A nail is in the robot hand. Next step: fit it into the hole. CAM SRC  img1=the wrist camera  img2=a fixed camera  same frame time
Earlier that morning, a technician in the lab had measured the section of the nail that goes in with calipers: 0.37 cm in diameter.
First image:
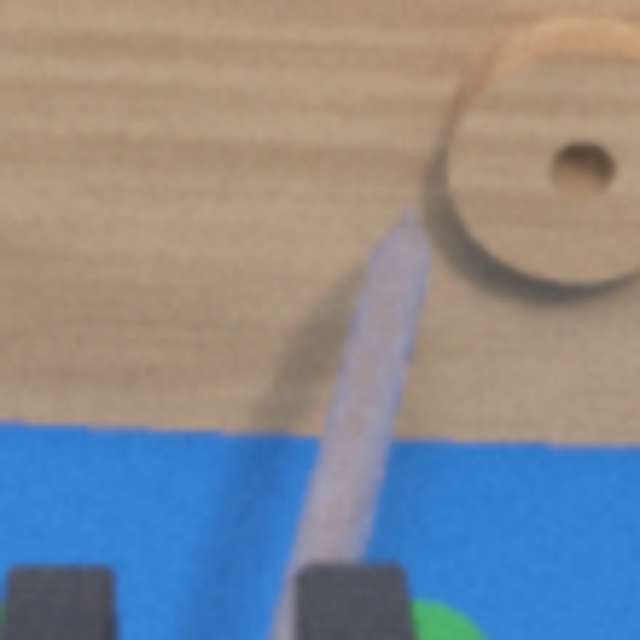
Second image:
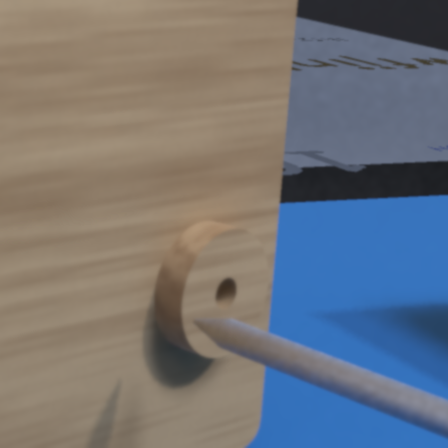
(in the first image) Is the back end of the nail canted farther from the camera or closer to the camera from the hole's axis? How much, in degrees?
0°
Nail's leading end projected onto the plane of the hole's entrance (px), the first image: [414, 176]
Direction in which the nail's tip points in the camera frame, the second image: [-0.60, -0.19, 0.78]
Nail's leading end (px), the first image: [412, 210]
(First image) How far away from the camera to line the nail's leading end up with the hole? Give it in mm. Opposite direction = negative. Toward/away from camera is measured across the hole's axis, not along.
-0.4
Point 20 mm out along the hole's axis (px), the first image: [592, 352]
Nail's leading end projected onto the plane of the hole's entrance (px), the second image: [170, 312]
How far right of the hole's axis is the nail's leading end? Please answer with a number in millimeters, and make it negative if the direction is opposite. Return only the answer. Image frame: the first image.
-10.7
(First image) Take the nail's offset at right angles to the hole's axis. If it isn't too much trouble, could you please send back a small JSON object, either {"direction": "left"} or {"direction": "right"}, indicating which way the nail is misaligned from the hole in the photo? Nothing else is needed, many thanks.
{"direction": "left"}
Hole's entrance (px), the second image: [226, 293]
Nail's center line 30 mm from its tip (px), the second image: [382, 394]
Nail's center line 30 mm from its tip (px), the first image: [339, 507]
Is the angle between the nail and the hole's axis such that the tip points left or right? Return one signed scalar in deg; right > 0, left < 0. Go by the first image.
6
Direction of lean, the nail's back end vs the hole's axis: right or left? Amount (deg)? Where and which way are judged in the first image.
Left, 6°
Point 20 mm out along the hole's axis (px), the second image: [354, 333]
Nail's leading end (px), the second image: [194, 321]
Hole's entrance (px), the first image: [582, 170]
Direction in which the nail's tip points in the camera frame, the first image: [0.18, -0.47, 0.87]
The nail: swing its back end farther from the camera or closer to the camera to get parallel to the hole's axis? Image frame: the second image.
Farther
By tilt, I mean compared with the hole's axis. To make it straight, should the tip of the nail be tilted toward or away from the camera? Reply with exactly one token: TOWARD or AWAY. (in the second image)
TOWARD
